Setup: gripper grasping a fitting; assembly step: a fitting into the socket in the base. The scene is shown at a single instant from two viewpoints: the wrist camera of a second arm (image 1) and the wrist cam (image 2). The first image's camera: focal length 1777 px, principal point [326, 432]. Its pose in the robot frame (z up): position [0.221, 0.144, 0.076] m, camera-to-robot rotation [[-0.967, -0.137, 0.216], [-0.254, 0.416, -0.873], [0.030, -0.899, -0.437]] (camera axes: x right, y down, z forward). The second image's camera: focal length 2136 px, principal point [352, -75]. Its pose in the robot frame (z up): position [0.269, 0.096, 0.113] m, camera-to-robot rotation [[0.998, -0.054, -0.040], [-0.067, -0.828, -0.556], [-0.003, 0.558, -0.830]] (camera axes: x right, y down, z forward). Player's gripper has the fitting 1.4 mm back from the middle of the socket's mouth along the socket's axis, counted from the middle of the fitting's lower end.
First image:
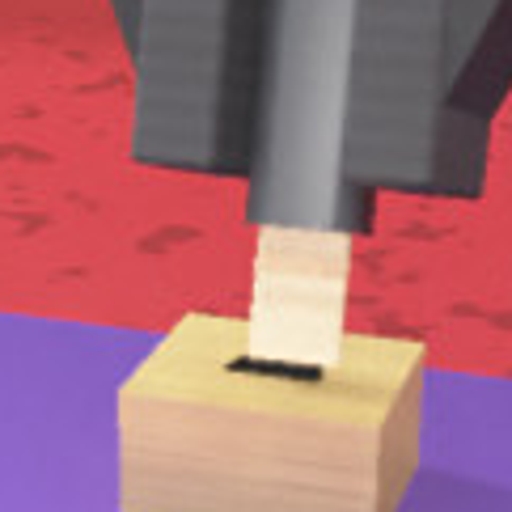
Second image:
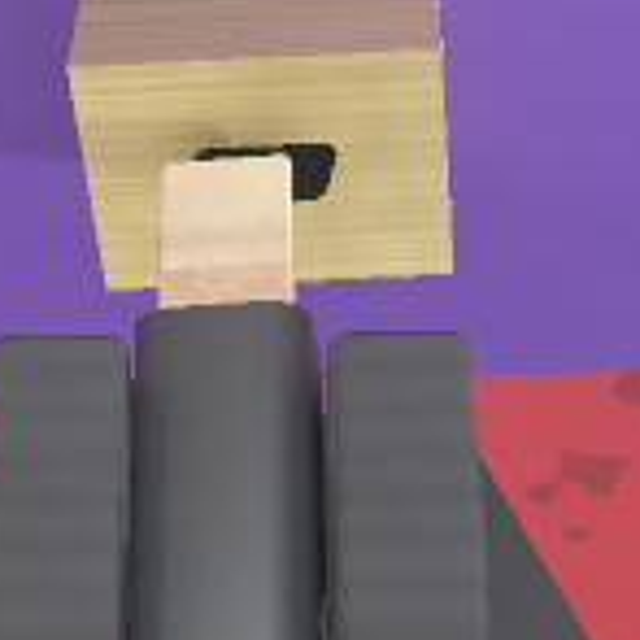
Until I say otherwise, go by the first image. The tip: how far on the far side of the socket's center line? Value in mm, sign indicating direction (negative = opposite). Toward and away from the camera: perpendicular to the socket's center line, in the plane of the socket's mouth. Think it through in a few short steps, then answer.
The first image: tip at [296, 360], socket at [277, 366]
The second image: tip at [229, 173], socket at [267, 174]
Let g be the gap along the axis, d the offset away from the first image's camera, and s the offset to the right in the first image
s ≈ 1.6 mm
In the first image it looks 0.5 mm out along the axis: 0.91 g + 0.4 d = 0.5
In the second image it looks 0.0 mm out along the axis: 0.65 g + 0.7 d + 0.3 s = 0.0
Solving: g = 1.4 mm, d = -2.0 mm
So: -2.0
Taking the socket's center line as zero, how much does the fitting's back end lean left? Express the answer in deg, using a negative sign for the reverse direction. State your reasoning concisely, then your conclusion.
Tip at [296, 360]
20 mm back along its center line: [321, 115]
If it were straight, that would be at [302, 123]
The difference has a component of 19.3 px right
At about 12.63 px/mm, that's 19.3 / 12.63 = 1.5 mm
Its back end leans asin(1.5 / 20) = 4° that way, so its tip points left
So: -4
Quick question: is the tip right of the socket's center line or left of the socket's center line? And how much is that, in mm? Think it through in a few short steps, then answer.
Tip at [296, 360], socket at [277, 366]
Gap along the axis ≈ 1.4 mm
Pushed straight in, it lands at [296, 376]
Its miss has a component of 19.2 px right
Scale that way ≈ 12.04 px/mm
Offset = 19.2 / 12.04 = 1.6 mm
So: Right, 1.6 mm
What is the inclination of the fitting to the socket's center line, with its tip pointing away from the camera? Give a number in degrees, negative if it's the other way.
-20
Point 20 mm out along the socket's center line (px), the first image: [281, 133]
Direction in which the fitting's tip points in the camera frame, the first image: [-0.10, 0.99, 0.11]
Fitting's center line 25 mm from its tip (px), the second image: [229, 594]
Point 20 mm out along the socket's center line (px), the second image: [253, 426]
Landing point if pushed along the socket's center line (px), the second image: [230, 157]
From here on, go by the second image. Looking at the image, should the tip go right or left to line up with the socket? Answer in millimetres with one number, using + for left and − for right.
-2.2
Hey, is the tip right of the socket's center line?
No
